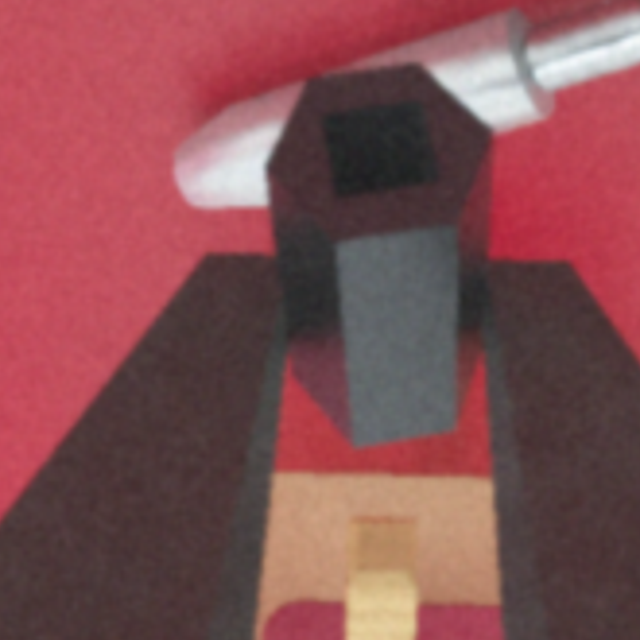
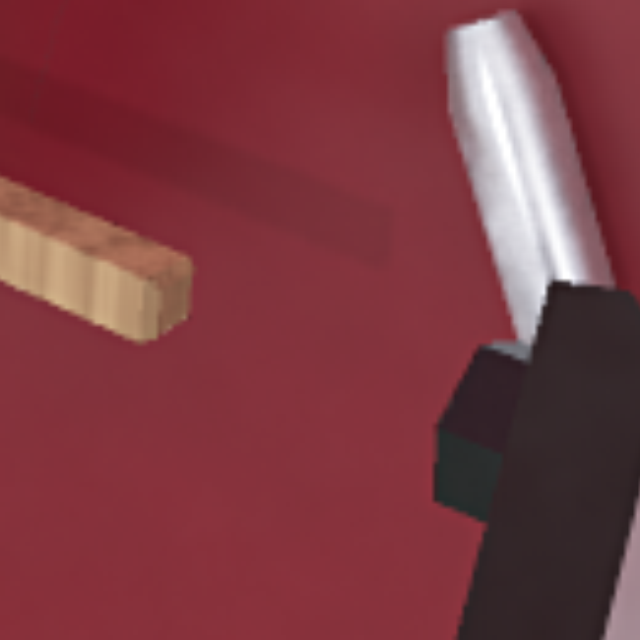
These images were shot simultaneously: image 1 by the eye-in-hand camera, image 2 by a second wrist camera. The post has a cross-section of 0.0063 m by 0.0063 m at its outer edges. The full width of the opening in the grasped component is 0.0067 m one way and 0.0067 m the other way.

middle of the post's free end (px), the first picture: (382,547)
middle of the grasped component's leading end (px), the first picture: (389,361)
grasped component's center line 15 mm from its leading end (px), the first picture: (384,254)
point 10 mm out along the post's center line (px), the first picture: (383,498)
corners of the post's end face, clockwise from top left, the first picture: (354,517), (412,518), (411,577), (352,576)
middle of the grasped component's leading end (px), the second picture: (474,418)
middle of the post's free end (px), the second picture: (174,304)
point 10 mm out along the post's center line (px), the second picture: (270,346)
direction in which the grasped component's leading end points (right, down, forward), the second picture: [-0.86, -0.32, 0.40]
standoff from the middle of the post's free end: 28.2 mm
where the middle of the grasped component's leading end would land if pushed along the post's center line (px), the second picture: (192,296)
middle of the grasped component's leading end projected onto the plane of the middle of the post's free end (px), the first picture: (385,518)

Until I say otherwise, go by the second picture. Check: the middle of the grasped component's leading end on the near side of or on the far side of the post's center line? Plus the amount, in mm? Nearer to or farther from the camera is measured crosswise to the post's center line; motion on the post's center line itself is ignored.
2.3 mm to the far side

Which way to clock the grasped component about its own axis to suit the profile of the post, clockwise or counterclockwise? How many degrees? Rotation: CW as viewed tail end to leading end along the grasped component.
11° clockwise

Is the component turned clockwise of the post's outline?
No.
